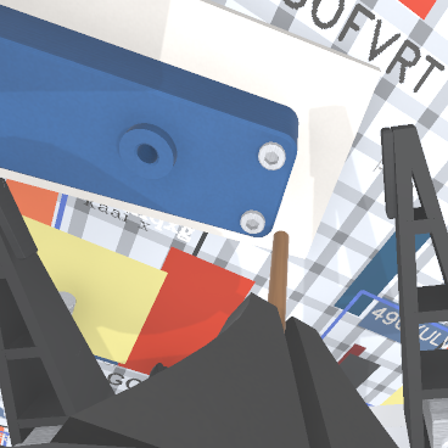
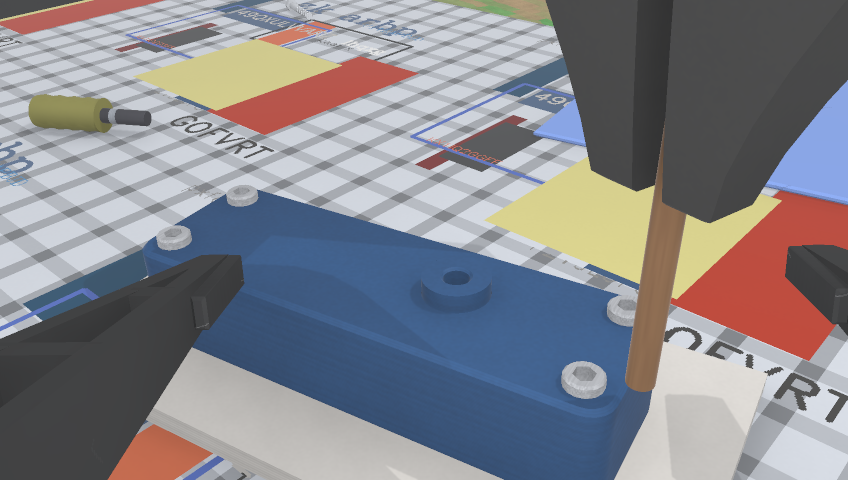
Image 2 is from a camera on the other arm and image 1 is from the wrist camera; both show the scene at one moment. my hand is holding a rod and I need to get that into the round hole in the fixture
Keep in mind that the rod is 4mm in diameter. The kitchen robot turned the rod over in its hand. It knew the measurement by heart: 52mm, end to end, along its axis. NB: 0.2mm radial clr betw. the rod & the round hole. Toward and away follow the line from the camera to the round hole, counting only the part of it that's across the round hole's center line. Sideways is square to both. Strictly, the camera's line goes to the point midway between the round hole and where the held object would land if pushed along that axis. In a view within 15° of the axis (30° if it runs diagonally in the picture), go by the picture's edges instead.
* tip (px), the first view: (281, 237)
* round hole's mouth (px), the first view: (146, 154)
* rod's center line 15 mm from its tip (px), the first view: (278, 274)
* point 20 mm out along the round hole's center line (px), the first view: (116, 199)
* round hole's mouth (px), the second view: (456, 275)
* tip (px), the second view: (640, 381)
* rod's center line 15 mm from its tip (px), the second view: (655, 290)
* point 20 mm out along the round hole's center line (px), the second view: (456, 165)
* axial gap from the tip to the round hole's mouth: 0.6 mm
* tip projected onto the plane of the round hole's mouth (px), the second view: (639, 384)
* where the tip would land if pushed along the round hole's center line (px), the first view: (281, 236)
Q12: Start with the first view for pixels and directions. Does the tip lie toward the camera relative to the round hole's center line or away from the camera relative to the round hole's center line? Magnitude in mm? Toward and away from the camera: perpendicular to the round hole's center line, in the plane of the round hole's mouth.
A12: 8.7 mm away
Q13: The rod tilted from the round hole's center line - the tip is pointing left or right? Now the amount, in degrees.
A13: 1° left
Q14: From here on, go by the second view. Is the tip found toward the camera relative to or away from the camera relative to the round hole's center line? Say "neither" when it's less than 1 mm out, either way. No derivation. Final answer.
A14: toward
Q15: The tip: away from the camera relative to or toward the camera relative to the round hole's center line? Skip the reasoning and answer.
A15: toward
